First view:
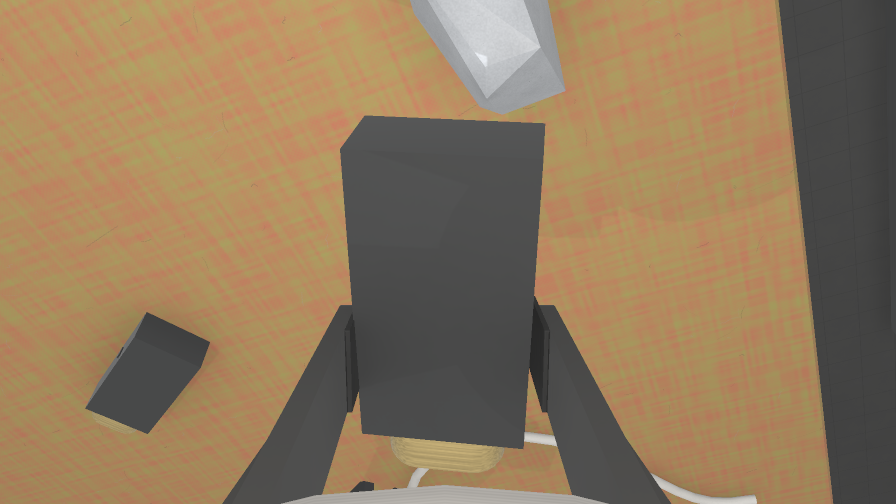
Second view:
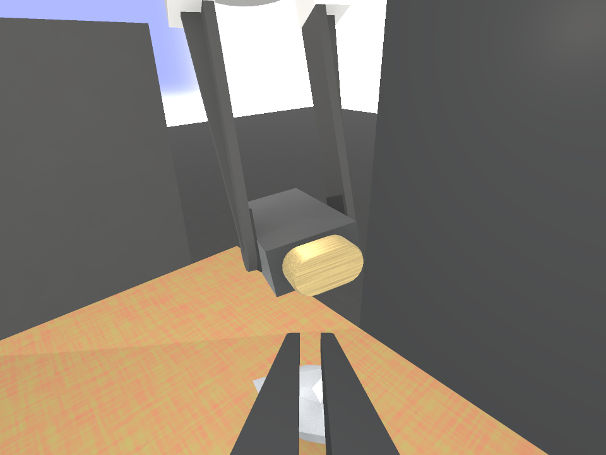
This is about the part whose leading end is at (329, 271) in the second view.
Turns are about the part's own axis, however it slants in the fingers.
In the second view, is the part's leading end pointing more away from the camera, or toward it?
toward
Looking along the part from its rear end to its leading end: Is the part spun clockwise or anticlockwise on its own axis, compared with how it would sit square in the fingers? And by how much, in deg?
clockwise, 8°
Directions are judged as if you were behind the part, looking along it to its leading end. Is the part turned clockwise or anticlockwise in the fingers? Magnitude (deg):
clockwise, 8°
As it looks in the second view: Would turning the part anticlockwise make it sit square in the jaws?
no
